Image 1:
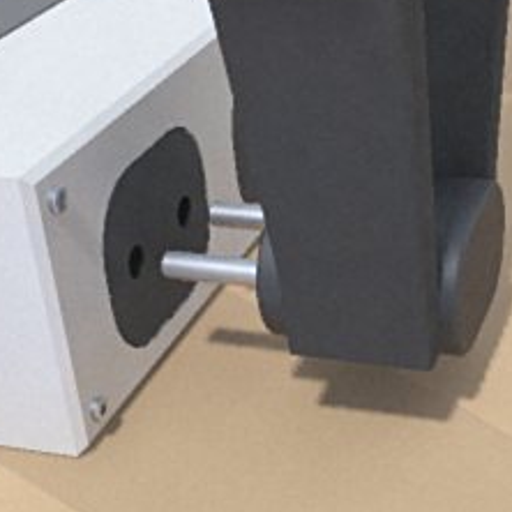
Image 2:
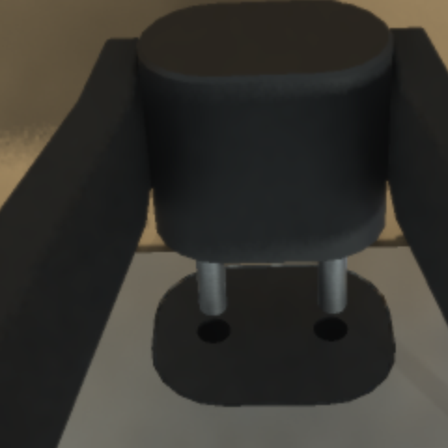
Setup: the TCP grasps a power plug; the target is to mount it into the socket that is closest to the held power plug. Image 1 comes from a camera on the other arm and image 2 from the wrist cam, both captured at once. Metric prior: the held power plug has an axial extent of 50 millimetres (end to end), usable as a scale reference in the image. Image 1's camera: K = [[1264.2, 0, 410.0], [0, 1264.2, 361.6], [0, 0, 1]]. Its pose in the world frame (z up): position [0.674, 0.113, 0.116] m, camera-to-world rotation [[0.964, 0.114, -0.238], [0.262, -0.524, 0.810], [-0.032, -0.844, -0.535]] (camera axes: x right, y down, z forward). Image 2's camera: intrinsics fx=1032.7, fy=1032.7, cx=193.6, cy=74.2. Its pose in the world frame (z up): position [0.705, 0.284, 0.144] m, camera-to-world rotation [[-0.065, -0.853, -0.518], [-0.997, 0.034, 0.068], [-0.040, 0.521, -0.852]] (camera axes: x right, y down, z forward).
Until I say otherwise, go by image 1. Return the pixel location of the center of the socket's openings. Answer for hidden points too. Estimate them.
(161, 235)

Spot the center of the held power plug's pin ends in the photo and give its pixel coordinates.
(189, 237)

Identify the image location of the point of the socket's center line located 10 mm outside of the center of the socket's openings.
(216, 241)

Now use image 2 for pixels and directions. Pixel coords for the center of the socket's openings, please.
(272, 329)

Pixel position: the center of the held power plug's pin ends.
(272, 307)

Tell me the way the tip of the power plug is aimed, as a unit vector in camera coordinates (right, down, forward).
[0.06, 0.85, 0.52]

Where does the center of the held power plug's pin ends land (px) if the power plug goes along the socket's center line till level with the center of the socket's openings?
(273, 330)

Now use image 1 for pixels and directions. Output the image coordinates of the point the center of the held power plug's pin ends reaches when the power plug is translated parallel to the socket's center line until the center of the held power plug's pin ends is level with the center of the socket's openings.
(160, 234)

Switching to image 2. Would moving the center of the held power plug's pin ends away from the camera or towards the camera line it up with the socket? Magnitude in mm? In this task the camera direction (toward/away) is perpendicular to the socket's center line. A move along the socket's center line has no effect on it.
0 mm

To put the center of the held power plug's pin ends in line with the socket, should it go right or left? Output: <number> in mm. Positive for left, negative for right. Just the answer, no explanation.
0
